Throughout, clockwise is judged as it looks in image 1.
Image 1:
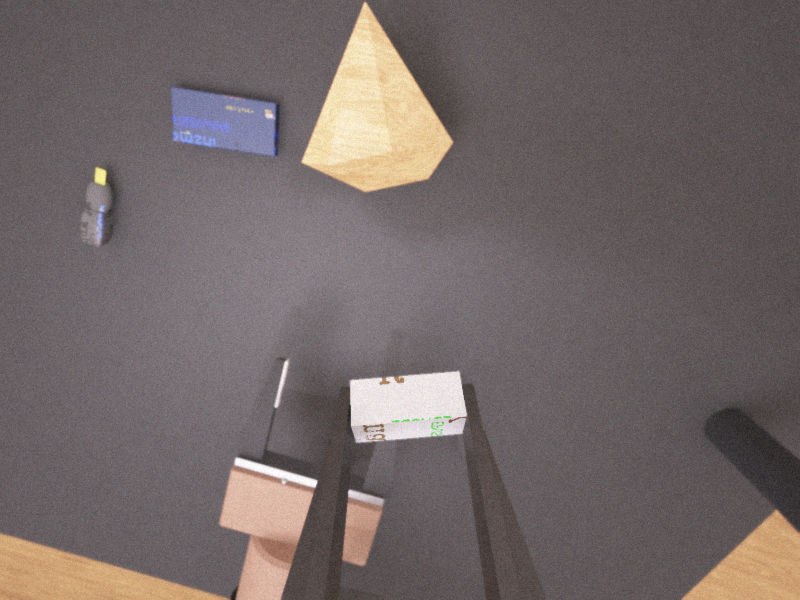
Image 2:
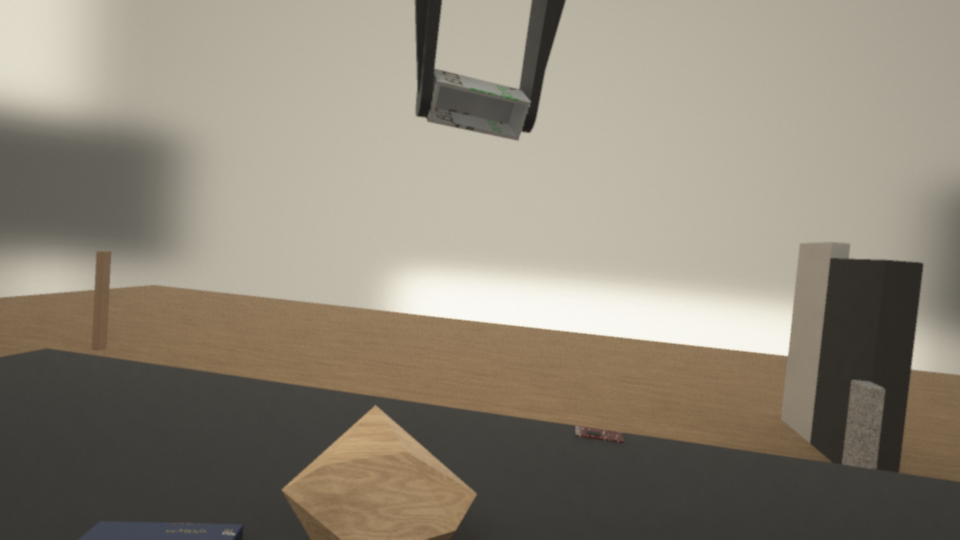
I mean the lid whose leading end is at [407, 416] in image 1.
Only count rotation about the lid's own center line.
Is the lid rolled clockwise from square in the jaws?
No
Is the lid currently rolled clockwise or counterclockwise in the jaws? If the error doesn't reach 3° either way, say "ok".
Counterclockwise
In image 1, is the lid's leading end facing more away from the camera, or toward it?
Away
